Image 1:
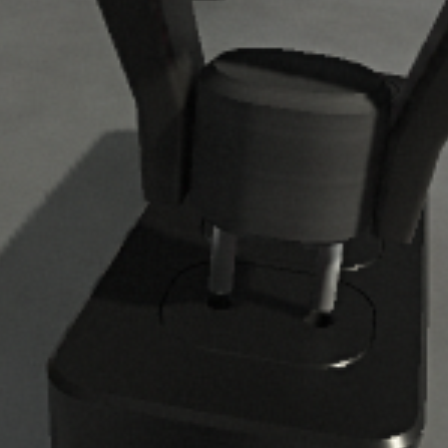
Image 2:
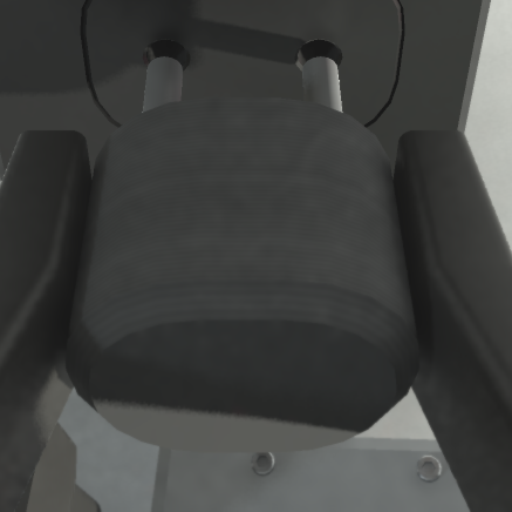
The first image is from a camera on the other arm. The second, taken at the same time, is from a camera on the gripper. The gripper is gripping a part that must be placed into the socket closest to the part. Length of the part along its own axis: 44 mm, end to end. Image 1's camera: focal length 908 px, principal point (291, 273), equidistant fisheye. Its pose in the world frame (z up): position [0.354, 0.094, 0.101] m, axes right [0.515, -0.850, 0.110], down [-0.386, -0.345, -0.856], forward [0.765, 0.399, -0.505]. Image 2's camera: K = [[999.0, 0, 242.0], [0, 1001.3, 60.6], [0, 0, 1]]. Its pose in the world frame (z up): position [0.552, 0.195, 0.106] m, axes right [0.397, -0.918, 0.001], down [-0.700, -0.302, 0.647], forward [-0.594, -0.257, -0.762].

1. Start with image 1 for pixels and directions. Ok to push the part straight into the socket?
Yes. It's lined up and straight, so push it straight in.
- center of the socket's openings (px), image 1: (269, 309)
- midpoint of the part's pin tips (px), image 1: (270, 299)
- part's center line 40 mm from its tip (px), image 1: (294, 94)
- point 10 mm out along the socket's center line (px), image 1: (274, 263)
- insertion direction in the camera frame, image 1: [-0.11, 0.86, 0.51]
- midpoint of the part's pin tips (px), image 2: (242, 67)
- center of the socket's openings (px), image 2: (242, 57)
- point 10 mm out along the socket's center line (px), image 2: (242, 112)
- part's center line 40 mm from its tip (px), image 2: (242, 349)
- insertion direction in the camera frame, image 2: [0.00, -0.65, 0.76]
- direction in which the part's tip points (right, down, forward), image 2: [0.00, -0.65, 0.76]
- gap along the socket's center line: 2.2 mm
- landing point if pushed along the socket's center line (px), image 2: (242, 56)
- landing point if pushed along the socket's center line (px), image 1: (269, 309)
